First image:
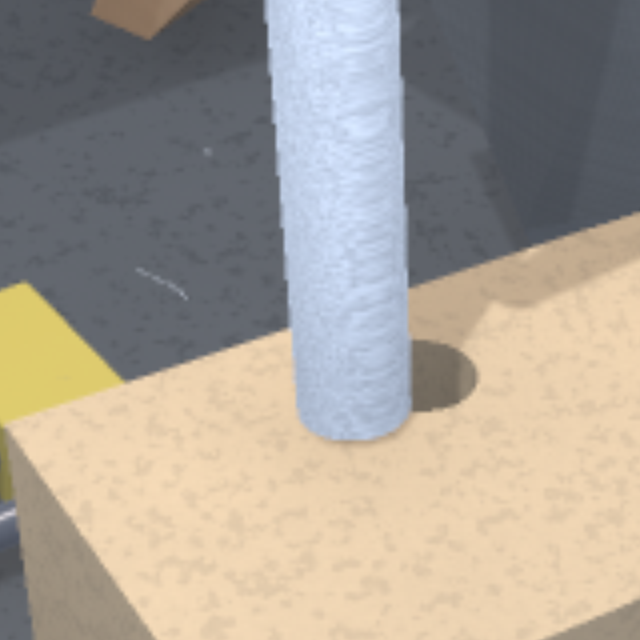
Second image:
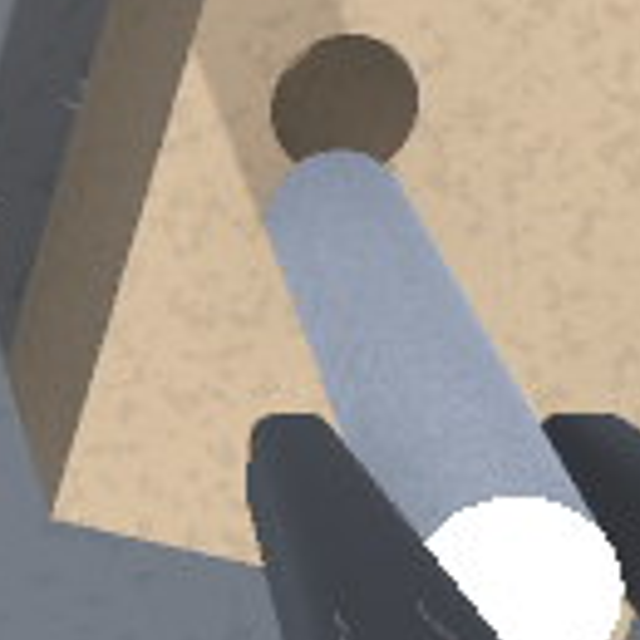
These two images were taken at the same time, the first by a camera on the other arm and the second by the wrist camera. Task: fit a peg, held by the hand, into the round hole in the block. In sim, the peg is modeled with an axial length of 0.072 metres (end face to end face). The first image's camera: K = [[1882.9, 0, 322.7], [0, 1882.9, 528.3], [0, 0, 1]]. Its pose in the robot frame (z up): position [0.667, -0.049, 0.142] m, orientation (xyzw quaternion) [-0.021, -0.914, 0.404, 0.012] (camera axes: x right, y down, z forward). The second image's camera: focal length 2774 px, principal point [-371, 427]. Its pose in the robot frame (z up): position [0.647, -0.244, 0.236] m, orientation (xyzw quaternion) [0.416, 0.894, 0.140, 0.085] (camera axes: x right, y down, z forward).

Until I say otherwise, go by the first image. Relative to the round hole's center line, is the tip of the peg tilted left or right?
Right
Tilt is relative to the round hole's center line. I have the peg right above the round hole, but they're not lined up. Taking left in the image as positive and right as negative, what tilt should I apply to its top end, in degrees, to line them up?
-3.6°
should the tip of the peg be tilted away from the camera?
yes
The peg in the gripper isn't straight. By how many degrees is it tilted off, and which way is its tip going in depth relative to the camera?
3.4°, tip toward the camera
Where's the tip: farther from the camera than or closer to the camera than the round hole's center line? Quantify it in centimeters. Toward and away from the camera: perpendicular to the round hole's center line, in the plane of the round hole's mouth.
0.57 cm closer
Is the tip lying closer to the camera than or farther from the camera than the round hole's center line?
Closer
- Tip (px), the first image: [354, 407]
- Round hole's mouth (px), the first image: [419, 374]
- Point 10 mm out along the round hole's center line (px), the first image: [424, 283]
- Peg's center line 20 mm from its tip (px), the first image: [343, 205]
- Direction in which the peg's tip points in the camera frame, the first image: [0.05, 0.78, 0.62]
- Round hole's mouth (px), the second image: [344, 106]
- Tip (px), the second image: [336, 218]
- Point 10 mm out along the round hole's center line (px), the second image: [375, 137]
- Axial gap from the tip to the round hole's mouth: 0.06 cm
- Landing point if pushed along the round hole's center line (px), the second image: [334, 216]
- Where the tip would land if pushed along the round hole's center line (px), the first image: [353, 412]
